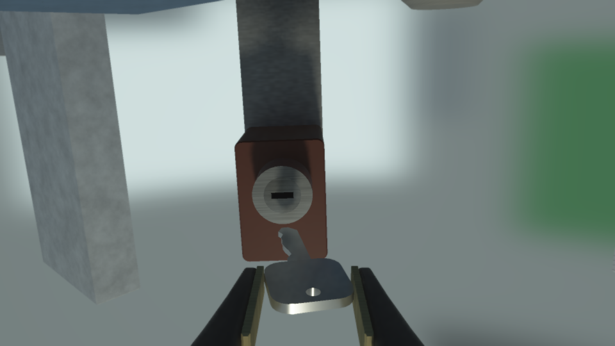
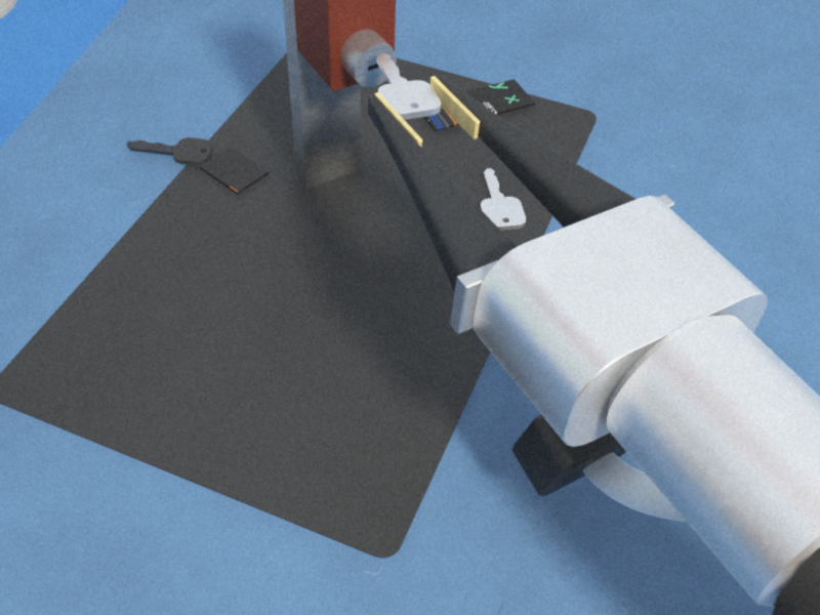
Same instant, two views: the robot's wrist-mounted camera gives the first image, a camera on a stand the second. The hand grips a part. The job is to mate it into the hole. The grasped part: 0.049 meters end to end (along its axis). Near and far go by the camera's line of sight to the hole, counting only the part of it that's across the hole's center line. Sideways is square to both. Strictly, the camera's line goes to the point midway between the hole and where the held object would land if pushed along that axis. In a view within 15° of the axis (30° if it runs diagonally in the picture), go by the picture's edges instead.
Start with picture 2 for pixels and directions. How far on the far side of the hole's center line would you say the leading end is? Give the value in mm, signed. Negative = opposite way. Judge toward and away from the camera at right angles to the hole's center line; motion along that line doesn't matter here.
-8.9
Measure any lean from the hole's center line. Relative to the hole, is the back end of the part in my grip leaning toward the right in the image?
No
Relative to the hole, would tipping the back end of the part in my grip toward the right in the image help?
Yes
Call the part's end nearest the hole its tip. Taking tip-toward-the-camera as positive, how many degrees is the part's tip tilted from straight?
-11 degrees
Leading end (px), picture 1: (284, 229)
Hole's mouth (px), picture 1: (282, 195)
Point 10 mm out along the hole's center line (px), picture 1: (280, 203)
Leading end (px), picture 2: (382, 55)
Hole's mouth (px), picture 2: (375, 66)
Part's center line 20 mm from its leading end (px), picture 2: (396, 78)
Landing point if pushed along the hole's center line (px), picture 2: (374, 46)
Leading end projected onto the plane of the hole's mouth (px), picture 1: (285, 222)
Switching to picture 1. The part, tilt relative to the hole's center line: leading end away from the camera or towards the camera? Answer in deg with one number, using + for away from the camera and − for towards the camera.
-2
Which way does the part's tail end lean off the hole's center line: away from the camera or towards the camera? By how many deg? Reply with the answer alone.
2° away
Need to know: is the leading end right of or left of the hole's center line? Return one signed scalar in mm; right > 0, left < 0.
2.7
